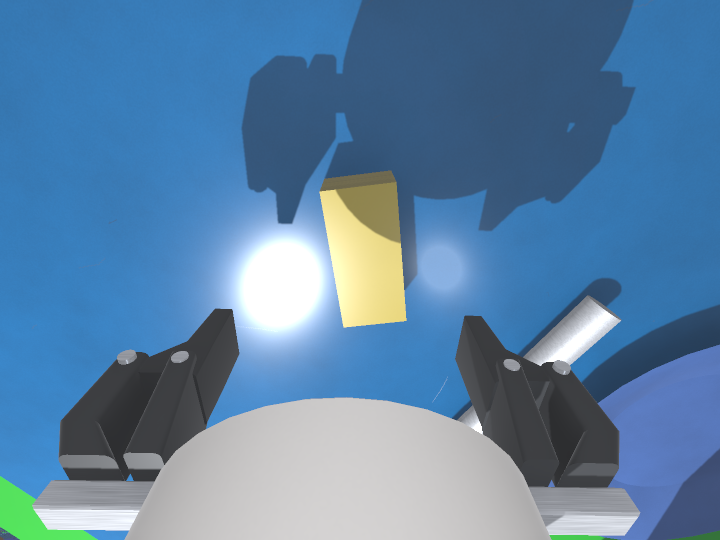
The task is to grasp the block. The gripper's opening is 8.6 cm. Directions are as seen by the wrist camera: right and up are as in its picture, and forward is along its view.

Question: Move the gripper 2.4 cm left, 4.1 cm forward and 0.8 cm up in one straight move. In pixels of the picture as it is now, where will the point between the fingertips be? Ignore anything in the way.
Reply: [304, 303]

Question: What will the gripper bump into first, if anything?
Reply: The block

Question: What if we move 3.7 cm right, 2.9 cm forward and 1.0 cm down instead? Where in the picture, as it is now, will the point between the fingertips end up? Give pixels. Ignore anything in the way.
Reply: [430, 345]

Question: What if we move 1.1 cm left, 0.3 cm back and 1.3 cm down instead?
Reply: [318, 371]

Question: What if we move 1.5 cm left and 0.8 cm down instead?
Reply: [310, 357]

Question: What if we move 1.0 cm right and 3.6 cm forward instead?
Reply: [370, 321]
